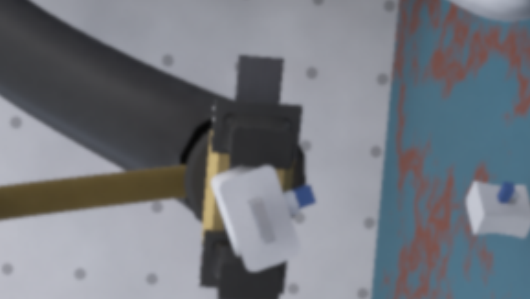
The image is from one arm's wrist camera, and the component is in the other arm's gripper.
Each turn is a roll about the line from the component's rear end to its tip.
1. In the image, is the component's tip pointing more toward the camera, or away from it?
Toward
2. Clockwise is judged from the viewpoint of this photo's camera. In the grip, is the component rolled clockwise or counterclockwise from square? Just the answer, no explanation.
Counterclockwise
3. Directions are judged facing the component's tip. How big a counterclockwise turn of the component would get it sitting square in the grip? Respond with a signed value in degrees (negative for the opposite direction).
-24.3
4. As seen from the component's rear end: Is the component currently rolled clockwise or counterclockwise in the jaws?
Clockwise
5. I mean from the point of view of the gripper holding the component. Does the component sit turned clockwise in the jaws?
Yes
